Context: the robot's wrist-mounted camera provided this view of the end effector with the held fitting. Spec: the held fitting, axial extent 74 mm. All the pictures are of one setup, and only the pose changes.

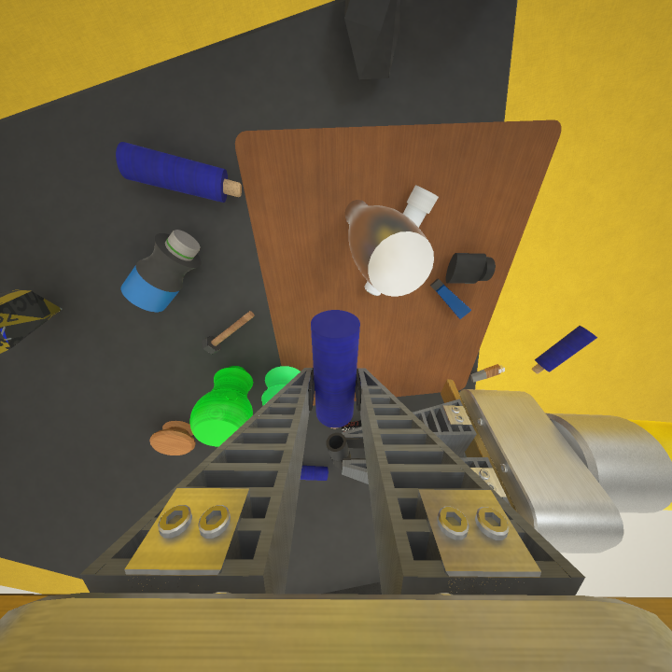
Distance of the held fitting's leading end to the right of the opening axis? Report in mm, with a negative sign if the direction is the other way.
+2.8
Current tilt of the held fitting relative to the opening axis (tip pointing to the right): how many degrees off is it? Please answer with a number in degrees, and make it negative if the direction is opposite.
-10.3
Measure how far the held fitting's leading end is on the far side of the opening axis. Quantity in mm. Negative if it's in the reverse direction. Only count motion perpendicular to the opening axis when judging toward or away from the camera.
-4.1
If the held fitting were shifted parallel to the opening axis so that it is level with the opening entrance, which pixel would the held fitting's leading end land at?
[341, 445]
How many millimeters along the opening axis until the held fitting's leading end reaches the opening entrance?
26.3 mm

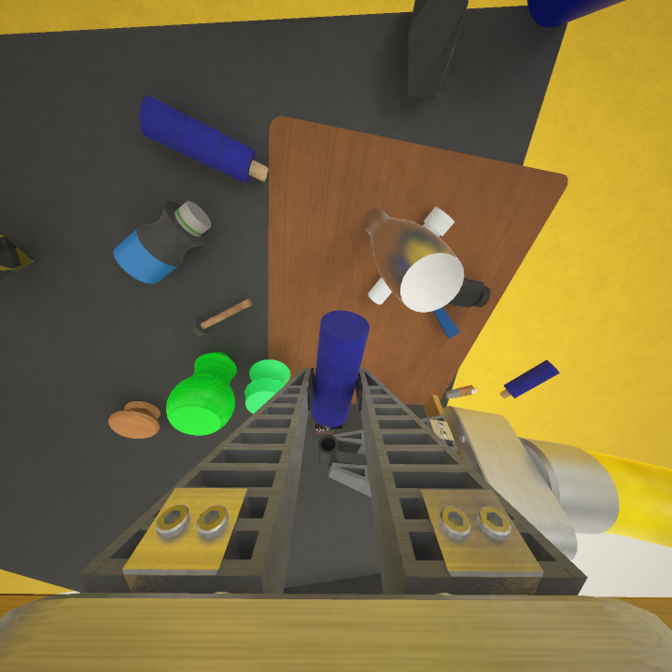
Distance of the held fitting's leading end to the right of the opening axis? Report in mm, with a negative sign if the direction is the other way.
-0.1
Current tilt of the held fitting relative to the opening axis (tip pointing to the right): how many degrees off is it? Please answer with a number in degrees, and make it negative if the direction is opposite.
-6.6
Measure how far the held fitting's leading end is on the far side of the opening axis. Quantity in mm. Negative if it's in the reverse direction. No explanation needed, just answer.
-1.9
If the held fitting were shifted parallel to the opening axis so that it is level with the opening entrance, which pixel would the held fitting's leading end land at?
[328, 446]
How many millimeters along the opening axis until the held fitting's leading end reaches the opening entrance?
28.0 mm

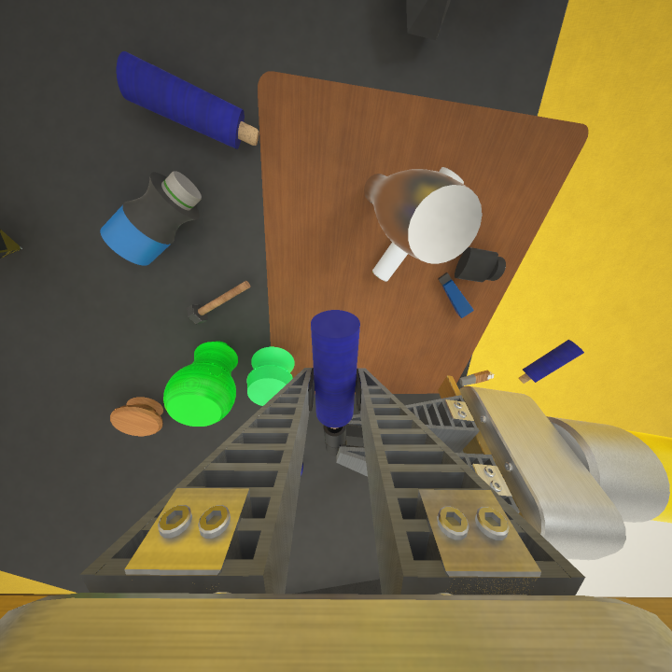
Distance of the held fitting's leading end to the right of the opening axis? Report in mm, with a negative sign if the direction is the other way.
+0.1
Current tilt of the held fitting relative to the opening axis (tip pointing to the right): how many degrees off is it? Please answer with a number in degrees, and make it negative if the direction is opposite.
-2.8
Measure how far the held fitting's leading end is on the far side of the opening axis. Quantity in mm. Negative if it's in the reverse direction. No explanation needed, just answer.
0.0
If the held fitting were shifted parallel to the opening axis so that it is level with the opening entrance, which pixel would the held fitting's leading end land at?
[334, 426]
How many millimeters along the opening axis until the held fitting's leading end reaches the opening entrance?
3.4 mm

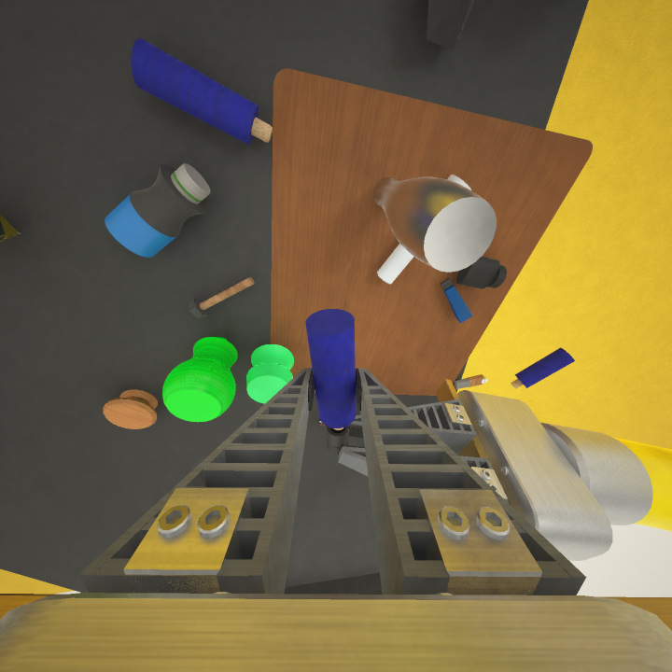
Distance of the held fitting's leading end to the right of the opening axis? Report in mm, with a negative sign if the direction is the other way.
+0.2
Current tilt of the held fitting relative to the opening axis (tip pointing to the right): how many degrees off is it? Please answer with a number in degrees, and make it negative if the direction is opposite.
+3.7
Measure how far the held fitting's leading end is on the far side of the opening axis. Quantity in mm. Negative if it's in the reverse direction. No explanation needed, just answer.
-2.4
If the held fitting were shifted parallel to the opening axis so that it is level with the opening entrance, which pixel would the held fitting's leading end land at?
[338, 429]
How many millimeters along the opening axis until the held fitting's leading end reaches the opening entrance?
5.5 mm

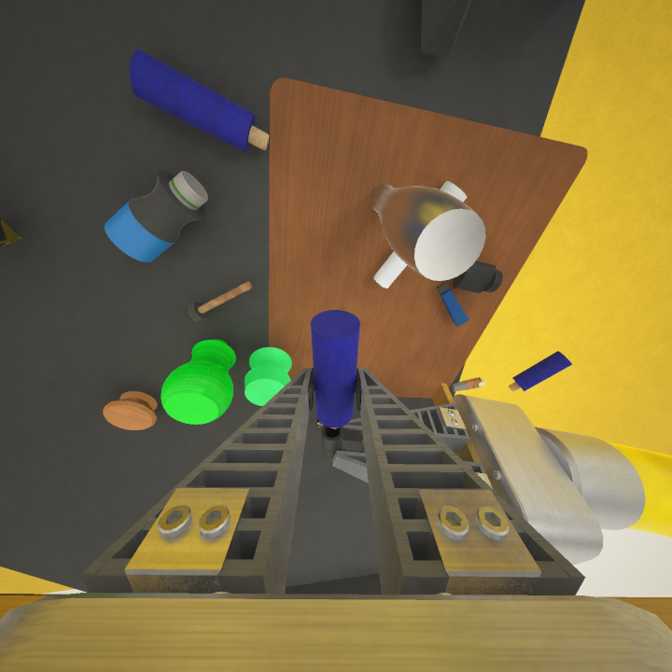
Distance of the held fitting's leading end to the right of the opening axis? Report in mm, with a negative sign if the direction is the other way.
+1.3
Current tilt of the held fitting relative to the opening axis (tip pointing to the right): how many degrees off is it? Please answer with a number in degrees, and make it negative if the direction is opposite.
0.0
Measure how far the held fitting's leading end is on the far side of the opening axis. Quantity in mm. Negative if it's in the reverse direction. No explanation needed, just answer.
-0.8
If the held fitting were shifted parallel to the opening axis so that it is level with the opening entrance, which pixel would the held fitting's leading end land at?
[334, 431]
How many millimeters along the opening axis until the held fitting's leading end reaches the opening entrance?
9.4 mm

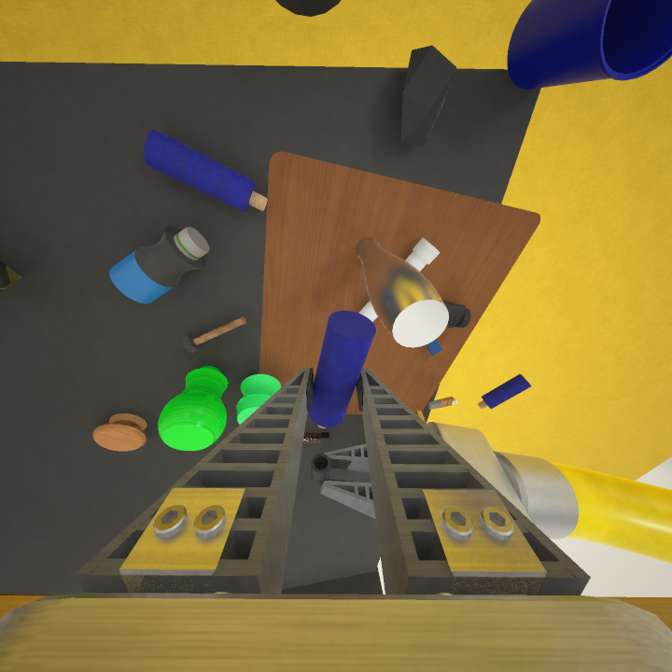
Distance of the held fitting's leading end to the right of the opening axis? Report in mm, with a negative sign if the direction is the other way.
0.0
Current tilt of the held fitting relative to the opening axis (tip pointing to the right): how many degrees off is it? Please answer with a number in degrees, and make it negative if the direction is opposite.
-8.5
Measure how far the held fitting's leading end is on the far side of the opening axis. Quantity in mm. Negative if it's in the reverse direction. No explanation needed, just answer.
0.0
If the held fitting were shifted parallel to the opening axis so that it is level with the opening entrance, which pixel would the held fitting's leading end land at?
[321, 462]
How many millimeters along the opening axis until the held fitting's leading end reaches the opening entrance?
49.4 mm

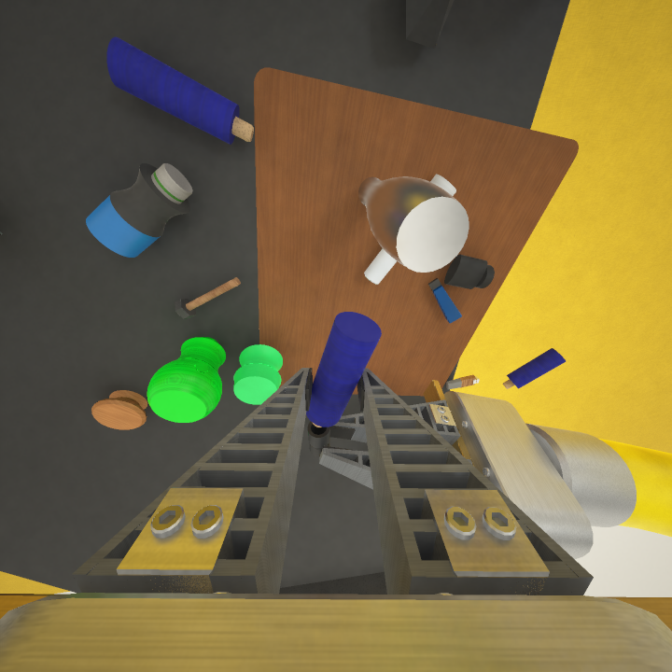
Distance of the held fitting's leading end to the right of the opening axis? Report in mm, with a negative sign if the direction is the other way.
+0.1
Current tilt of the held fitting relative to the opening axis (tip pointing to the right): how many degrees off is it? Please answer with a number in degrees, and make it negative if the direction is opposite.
-15.6
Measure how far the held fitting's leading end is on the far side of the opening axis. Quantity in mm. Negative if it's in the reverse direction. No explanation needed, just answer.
0.0
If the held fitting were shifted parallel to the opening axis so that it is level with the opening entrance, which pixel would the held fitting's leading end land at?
[318, 427]
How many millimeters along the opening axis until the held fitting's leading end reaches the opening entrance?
6.4 mm

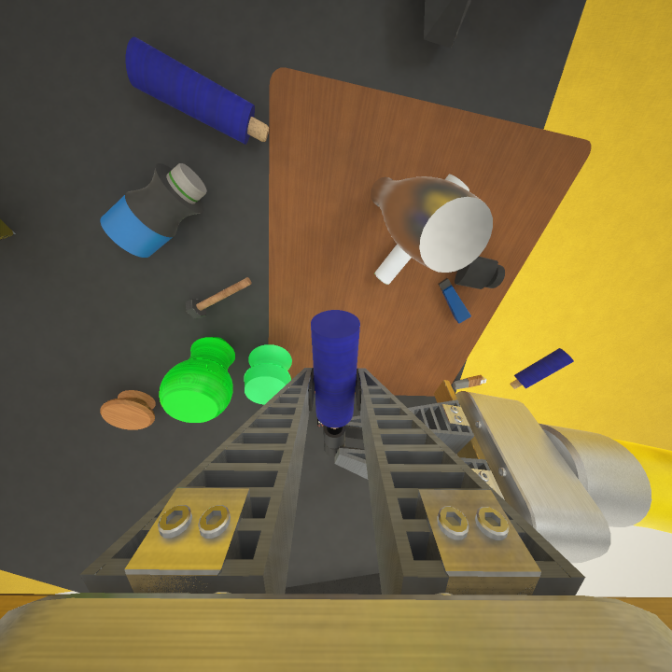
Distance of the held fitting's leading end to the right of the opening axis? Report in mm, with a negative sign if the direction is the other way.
0.0
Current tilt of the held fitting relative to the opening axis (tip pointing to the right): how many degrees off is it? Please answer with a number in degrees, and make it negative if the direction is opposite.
0.0
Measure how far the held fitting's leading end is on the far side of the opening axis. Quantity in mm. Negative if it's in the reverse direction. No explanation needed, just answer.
0.0
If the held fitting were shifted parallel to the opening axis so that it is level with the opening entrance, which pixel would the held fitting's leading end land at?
[334, 427]
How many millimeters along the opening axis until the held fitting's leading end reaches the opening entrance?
5.0 mm
